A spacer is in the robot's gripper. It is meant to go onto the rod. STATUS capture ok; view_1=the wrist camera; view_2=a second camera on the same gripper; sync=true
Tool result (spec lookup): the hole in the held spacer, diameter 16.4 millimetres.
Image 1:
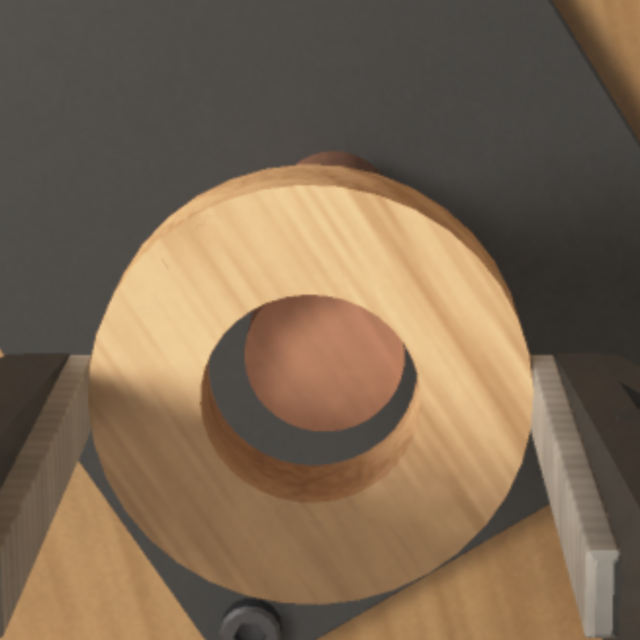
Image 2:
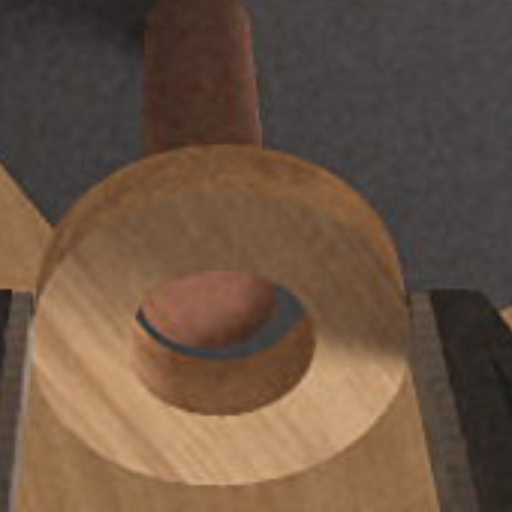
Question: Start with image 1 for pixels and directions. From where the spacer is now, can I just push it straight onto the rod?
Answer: Yes. It's lined up and straight, so push it straight on.
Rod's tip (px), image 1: (324, 356)
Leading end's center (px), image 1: (313, 367)
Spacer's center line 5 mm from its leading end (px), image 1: (310, 395)
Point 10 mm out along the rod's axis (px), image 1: (320, 412)
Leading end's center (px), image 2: (218, 291)
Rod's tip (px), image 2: (208, 296)
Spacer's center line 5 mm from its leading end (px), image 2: (221, 337)
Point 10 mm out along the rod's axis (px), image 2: (213, 393)
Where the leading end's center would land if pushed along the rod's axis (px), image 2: (218, 289)
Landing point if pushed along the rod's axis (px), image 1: (313, 366)

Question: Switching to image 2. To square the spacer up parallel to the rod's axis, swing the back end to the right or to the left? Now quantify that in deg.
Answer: 0°

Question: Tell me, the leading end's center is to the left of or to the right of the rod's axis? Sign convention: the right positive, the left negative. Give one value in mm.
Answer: 1

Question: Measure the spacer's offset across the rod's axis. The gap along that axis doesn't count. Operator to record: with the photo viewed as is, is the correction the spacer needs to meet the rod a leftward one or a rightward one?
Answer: Leftward

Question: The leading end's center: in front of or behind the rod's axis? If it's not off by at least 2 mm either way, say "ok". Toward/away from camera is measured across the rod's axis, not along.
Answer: ok
